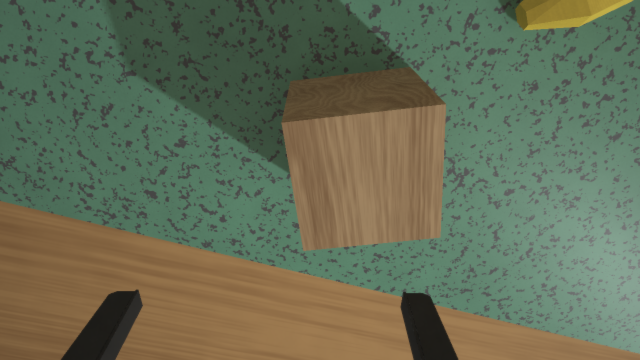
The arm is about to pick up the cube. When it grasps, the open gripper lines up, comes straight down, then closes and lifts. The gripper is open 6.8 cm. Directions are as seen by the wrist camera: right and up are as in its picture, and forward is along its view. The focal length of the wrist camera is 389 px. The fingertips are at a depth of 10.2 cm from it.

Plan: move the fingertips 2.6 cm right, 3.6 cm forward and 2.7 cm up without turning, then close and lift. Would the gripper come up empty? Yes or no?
Yes

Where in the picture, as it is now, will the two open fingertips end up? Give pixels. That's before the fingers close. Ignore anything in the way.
[263, 190] and [454, 192]

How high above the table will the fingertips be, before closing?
5.7 cm

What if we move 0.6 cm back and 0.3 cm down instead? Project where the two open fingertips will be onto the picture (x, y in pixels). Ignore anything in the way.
[128, 316] and [407, 318]

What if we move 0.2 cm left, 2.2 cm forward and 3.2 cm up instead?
[166, 174] and [380, 177]

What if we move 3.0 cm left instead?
[27, 297] and [289, 299]

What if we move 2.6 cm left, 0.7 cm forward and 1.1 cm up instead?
[59, 251] and [304, 253]

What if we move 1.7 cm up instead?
[142, 233] and [403, 236]
